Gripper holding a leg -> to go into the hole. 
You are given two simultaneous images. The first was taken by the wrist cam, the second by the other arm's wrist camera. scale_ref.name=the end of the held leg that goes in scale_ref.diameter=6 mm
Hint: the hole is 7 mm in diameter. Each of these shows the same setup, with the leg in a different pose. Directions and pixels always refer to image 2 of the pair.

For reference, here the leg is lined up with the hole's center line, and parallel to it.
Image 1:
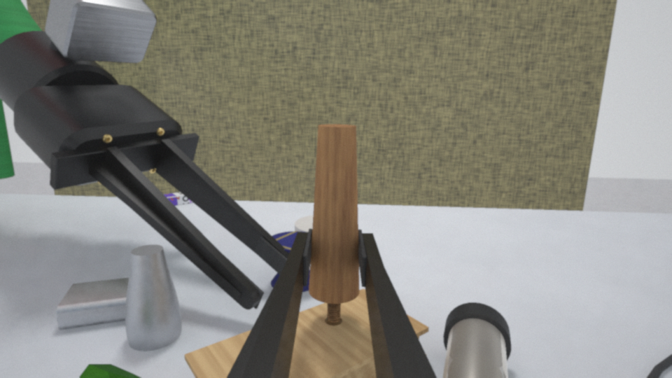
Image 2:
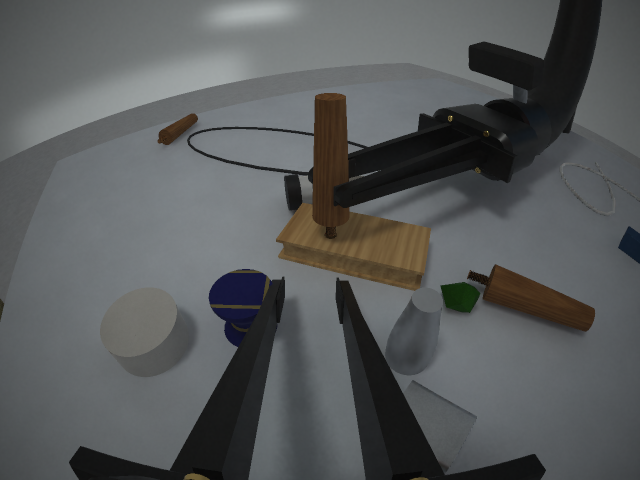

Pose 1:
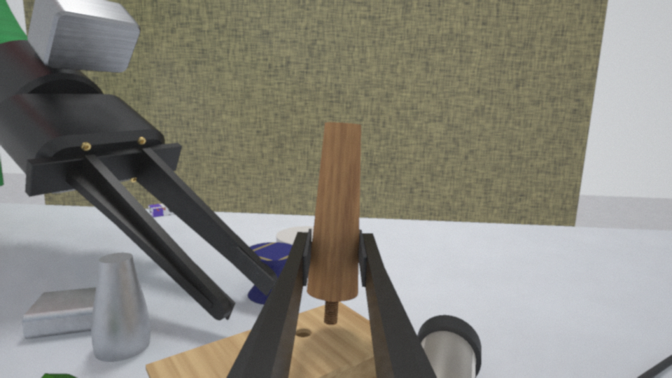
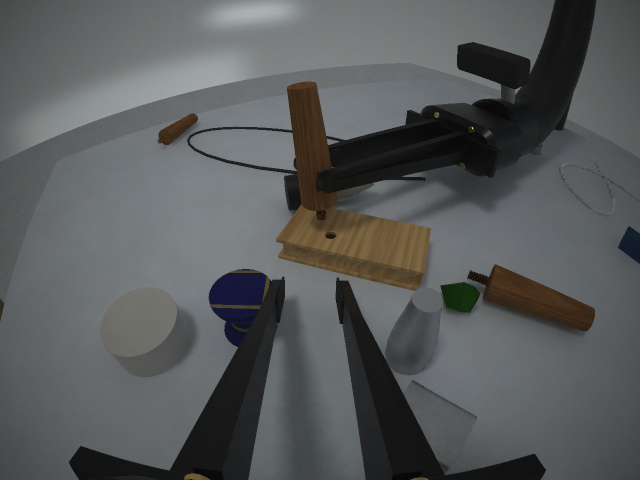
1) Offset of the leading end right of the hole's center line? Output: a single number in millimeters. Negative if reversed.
-5.5
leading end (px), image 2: [321, 217]
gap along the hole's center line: 5.5 mm
